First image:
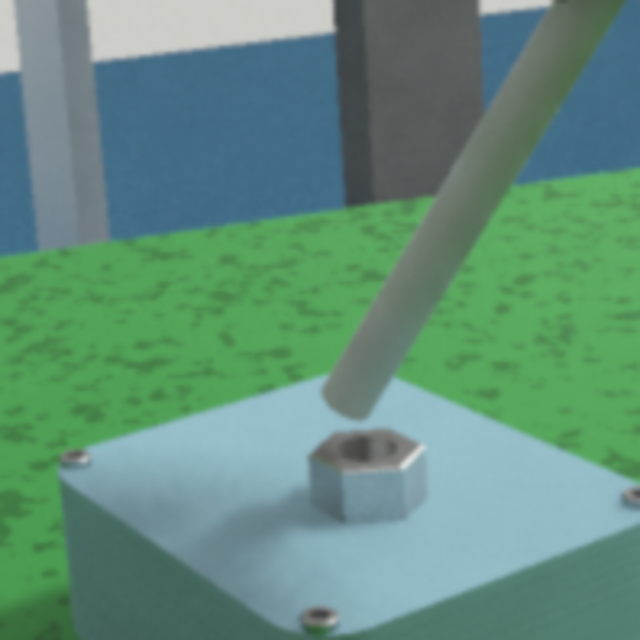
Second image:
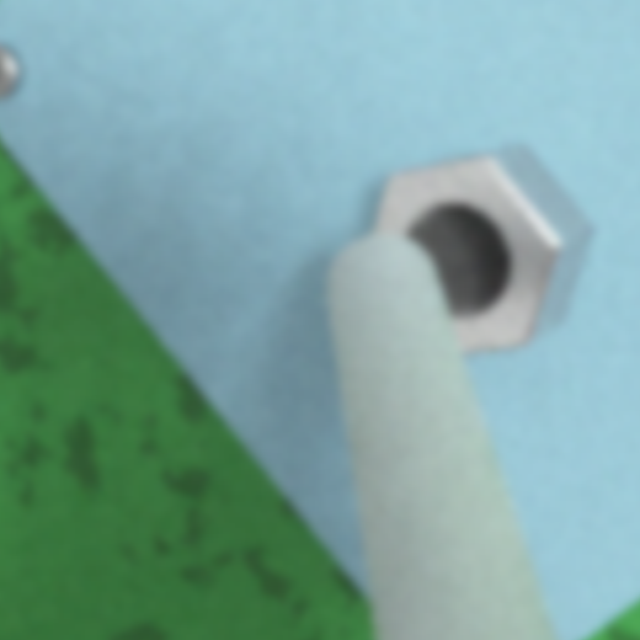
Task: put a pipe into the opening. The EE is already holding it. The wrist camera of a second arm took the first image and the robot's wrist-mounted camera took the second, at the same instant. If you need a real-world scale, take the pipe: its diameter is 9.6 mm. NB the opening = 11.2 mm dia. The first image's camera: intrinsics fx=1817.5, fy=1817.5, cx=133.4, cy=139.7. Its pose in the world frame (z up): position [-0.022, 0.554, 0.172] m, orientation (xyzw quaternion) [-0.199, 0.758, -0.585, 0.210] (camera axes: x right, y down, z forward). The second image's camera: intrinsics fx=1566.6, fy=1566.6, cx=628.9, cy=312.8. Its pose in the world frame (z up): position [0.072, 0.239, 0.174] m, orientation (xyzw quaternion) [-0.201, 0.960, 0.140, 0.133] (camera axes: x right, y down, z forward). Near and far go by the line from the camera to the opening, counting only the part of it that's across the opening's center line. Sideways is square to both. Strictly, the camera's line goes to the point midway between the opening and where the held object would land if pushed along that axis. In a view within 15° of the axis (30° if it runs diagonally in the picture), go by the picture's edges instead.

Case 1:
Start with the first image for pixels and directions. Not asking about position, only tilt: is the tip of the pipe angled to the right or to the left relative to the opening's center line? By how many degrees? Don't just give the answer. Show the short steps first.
Tip at [345, 402]
50 mm back along its center line: [483, 175]
If it were straight, that would be at [327, 124]
The difference has a component of 150.4 px to the right
At about 6.08 px/mm, that's 150.4 / 6.08 = 24.7 mm
Its back end leans asin(24.7 / 50) = 30° that way, so its tip points to the left
Answer: left, 30°
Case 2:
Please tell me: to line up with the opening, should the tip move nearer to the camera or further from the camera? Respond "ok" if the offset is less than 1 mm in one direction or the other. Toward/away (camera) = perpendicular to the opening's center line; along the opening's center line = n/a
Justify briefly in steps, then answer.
The first image: tip at [345, 402], opening at [366, 448]
The second image: tip at [382, 286], opening at [456, 260]
Let g be the gap along the axis, d the offset away from the first image's camera, and s the offset to the right in the first image
s ≈ -3.1 mm
In the first image it looks 8.2 mm out along the axis: 0.92 g + 0.4 d = 8.2
In the second image it looks -0.6 mm across the axis (down is positive): -0.95 d + 0.32 s = -0.6
Solving: g = 9.1 mm, d = -0.4 mm
Answer: ok
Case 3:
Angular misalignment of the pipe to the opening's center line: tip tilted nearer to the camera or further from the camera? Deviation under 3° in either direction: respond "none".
further
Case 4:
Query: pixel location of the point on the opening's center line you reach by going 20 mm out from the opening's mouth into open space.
[359, 341]
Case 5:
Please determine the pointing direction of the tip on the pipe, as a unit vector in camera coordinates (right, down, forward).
[-0.40, 0.80, 0.44]
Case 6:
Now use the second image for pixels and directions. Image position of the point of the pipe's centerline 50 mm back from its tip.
[450, 574]
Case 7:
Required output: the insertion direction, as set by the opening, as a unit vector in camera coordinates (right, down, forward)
[0.31, -0.21, 0.93]
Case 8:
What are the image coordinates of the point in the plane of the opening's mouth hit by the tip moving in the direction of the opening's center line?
[426, 266]
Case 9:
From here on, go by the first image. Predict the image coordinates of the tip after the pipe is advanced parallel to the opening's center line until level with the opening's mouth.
[348, 450]
